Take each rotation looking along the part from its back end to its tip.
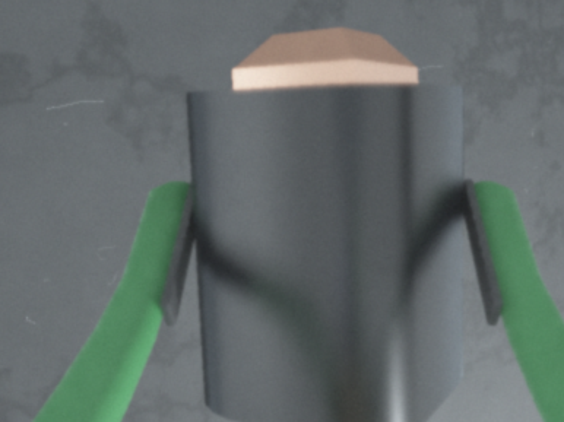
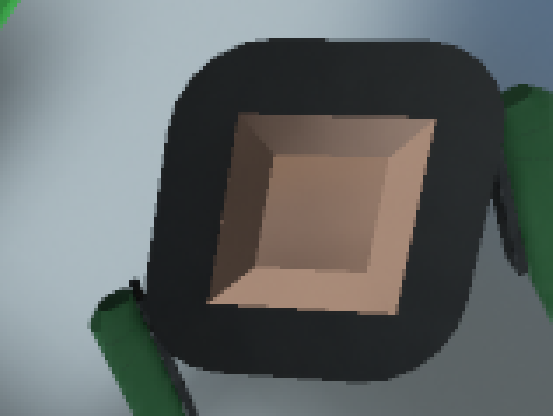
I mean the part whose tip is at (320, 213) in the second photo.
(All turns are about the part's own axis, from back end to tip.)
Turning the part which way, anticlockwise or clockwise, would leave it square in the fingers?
clockwise

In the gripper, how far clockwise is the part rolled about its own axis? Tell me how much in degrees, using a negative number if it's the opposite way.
-31.1
